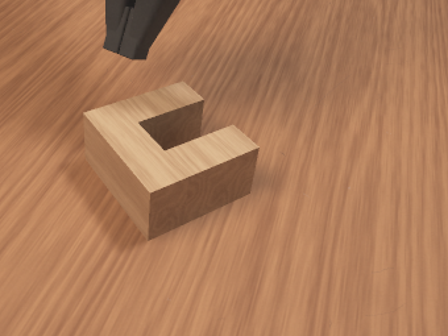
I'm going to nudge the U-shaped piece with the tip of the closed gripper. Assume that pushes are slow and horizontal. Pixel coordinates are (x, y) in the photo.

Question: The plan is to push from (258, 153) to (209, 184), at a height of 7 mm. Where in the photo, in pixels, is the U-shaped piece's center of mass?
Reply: (161, 155)

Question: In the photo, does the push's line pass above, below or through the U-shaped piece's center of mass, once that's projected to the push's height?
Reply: Below it

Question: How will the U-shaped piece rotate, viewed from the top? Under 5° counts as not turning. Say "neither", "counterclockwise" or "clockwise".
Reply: clockwise
